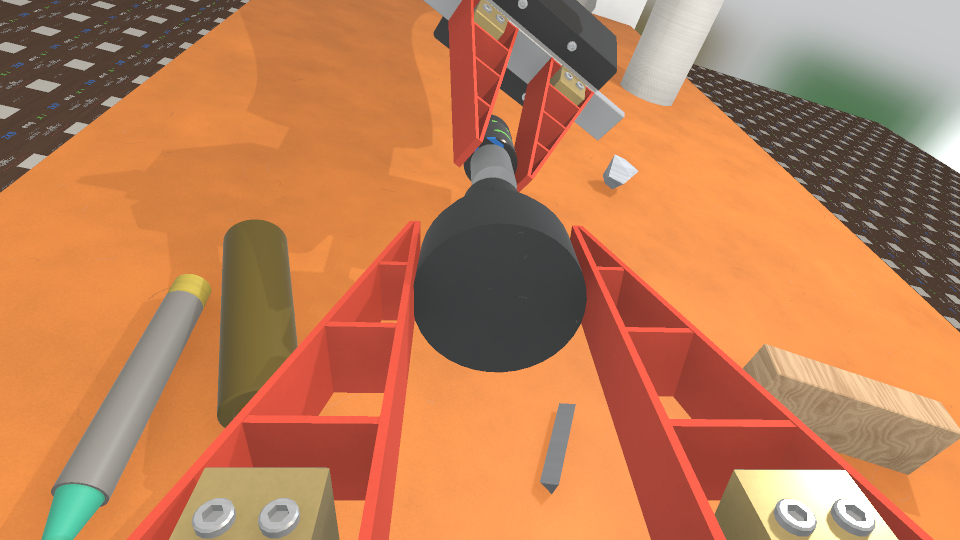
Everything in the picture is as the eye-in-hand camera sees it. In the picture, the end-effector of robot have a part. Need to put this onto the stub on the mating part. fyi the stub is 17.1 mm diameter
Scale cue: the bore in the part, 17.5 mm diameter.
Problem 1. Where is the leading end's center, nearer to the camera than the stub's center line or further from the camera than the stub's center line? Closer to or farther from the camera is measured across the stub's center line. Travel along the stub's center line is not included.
further

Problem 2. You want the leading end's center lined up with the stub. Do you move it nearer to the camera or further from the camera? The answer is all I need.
nearer

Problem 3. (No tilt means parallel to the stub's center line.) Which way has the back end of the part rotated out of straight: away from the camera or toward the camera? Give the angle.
Toward the camera, 2.1°

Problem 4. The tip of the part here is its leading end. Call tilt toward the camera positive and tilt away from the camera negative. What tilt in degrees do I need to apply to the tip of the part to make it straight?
+2.1°

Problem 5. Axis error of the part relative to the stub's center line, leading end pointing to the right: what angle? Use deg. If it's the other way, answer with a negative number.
1.3

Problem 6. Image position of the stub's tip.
(494, 187)

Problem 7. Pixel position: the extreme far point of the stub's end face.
(497, 208)

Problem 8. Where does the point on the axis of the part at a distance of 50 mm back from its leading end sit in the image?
(496, 271)

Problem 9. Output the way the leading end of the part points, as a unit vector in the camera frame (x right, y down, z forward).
[-0.01, -0.48, 0.88]

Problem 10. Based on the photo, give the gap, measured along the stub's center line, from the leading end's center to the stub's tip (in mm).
11 mm

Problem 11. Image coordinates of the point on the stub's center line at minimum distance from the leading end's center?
(496, 199)

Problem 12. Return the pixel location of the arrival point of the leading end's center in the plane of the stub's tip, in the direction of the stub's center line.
(490, 194)

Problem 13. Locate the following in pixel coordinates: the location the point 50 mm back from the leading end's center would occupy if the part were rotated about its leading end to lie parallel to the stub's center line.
(501, 276)
